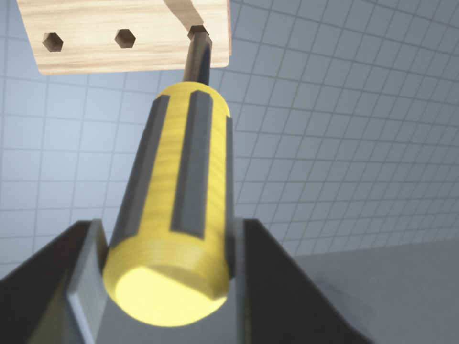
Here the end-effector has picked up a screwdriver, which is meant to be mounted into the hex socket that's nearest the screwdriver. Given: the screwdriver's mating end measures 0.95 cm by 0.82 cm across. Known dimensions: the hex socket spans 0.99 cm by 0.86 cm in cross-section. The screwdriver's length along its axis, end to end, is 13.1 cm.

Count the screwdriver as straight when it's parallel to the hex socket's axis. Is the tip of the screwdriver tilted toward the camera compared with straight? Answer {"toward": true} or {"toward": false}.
{"toward": true}

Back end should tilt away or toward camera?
toward

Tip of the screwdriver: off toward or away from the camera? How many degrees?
Toward, 2°

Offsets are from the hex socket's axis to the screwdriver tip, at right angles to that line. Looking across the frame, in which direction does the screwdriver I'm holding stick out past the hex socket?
To the right.

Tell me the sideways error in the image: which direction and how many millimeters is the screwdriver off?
Right, 2 mm

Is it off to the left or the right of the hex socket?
right
